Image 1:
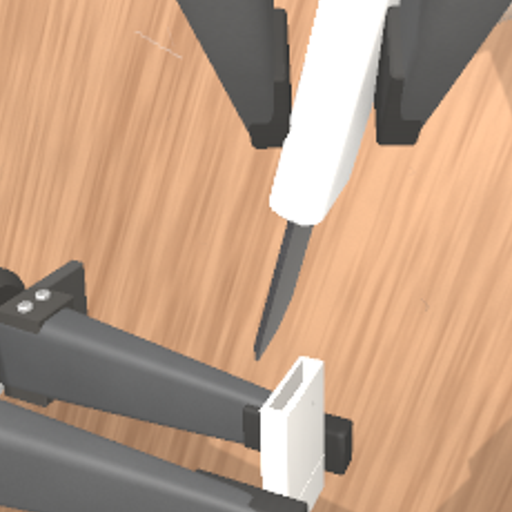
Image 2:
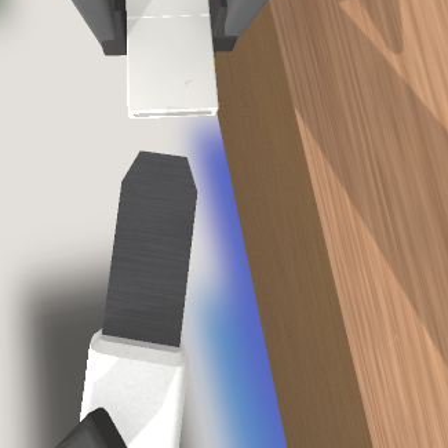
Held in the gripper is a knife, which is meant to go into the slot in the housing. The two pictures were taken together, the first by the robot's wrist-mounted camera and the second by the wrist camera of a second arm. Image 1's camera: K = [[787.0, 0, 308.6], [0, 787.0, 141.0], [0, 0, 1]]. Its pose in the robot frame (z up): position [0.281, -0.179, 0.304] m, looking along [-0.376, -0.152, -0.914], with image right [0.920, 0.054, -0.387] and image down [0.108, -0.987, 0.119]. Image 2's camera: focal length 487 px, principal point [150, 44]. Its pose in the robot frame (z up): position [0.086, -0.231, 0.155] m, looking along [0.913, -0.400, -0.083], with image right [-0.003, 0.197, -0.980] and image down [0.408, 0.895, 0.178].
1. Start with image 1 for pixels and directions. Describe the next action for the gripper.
Swing the knife's back end 13 degrees left and 17 degrees farther from the camera, pivoting on its tip. Roll it 2 degrees clockwise, as seen from its back end. Move the knife 5.9 mm right. Then push it straight in.
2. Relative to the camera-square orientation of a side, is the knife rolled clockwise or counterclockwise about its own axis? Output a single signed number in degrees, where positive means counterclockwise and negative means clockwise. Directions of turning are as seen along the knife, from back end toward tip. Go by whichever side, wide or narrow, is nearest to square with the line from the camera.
-12
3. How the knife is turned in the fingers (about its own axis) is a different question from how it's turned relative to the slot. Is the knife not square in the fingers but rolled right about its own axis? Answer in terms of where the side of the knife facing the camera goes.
no
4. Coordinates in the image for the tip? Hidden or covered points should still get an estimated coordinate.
[267, 343]
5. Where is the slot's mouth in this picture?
[293, 383]
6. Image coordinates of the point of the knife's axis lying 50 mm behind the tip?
[315, 173]
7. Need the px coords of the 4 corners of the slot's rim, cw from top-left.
[302, 359], [316, 362], [282, 411], [267, 407]
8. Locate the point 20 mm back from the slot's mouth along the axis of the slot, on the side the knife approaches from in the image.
[291, 309]
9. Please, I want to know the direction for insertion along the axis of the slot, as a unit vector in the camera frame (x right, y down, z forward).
[0.01, 0.95, 0.30]
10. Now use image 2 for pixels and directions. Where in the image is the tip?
[163, 153]
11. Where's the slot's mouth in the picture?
[173, 114]
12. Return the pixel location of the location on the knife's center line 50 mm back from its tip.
[137, 364]
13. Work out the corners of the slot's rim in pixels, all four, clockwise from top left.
[133, 113], [212, 110], [211, 114], [134, 117]
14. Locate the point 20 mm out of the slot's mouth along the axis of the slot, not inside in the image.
[177, 191]
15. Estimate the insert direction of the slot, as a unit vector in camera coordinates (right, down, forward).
[-0.03, -0.91, 0.41]
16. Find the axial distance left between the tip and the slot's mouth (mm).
11.6 mm
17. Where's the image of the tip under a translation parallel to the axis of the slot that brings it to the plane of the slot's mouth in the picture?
[161, 109]
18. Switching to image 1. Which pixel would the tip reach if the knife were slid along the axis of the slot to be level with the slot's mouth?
[268, 386]
